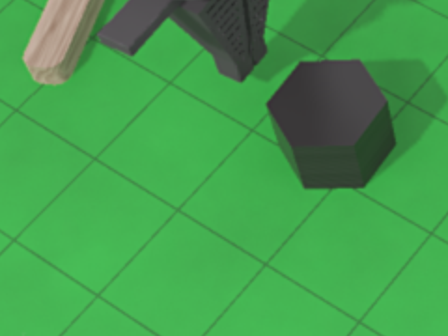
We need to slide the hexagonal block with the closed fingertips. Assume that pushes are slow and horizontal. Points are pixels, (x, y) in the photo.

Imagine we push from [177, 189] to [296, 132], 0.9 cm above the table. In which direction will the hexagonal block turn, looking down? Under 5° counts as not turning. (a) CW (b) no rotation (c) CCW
a
